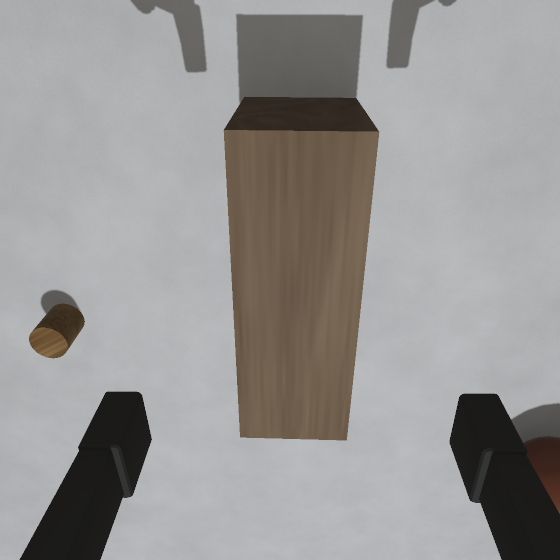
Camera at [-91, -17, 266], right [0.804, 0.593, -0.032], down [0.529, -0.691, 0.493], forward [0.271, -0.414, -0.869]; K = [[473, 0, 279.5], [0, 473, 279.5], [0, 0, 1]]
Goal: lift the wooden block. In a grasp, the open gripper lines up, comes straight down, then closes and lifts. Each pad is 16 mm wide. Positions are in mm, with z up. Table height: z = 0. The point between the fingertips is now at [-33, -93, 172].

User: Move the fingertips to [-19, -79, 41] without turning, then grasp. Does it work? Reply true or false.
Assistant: false

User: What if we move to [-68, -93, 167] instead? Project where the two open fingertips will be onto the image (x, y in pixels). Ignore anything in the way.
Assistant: [34, 341] and [349, 341]

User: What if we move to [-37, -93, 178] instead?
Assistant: [125, 426] and [447, 429]

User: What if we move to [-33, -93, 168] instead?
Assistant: [151, 405] and [448, 407]

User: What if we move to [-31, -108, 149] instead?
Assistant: [149, 392] and [402, 393]

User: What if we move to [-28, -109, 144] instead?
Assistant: [160, 388] and [403, 390]

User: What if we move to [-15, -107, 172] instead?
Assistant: [178, 471] and [461, 474]

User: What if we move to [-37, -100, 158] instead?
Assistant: [137, 388] and [413, 390]
